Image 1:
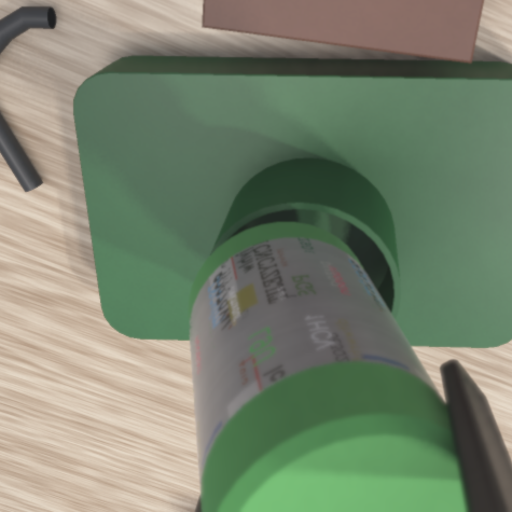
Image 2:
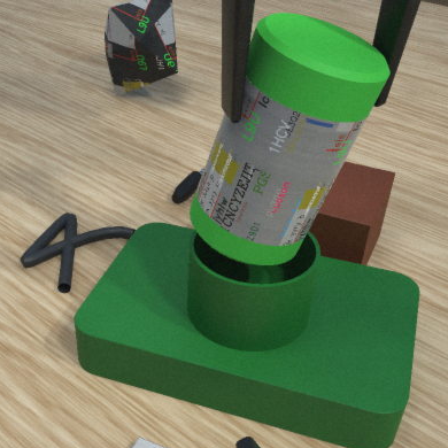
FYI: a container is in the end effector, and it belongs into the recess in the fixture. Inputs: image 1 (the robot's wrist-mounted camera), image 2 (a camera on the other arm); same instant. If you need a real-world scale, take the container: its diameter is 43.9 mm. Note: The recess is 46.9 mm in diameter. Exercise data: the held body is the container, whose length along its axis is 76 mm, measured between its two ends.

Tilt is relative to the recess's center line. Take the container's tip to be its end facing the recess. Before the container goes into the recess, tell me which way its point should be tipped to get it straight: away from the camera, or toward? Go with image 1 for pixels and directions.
Toward
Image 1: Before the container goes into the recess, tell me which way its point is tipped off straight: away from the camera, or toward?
Away
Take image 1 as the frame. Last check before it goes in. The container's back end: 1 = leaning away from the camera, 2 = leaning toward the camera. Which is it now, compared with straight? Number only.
2
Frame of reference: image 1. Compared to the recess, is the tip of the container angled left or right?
Left.
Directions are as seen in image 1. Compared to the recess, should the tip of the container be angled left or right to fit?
Right.
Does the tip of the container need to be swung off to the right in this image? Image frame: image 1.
Yes.
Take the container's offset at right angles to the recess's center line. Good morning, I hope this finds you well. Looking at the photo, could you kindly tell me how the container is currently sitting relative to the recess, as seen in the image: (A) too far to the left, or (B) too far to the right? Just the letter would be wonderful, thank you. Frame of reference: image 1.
A
